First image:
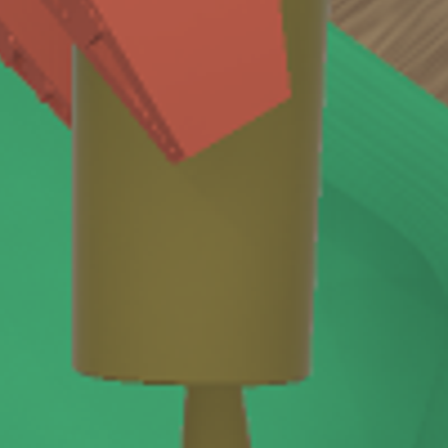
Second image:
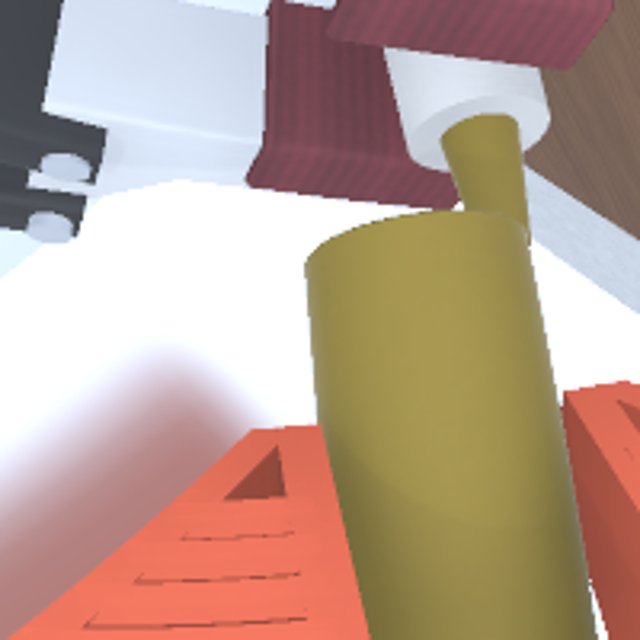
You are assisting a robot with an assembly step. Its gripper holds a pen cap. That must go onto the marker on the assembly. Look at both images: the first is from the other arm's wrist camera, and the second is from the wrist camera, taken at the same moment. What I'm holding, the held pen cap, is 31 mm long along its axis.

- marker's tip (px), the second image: [506, 249]
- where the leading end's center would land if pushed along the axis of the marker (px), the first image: [191, 384]
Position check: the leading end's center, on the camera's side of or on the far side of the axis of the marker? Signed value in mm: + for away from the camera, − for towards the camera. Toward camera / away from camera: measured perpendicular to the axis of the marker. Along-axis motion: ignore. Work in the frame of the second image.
-5.0
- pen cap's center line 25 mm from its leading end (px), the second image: [457, 576]
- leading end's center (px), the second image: [415, 252]
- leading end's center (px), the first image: [191, 373]
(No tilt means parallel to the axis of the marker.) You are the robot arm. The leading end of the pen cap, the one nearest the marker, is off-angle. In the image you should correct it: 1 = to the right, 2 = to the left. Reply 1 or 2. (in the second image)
2
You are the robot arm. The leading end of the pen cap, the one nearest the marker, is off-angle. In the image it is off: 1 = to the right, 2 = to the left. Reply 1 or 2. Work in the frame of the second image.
1
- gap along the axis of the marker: 0.7 mm
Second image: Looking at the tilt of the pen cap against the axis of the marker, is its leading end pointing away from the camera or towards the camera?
towards
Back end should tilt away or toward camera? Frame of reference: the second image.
toward
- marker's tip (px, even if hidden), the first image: [213, 371]
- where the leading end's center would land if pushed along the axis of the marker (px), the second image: [414, 243]
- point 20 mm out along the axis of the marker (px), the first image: [201, 93]
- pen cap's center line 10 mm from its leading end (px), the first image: [195, 225]
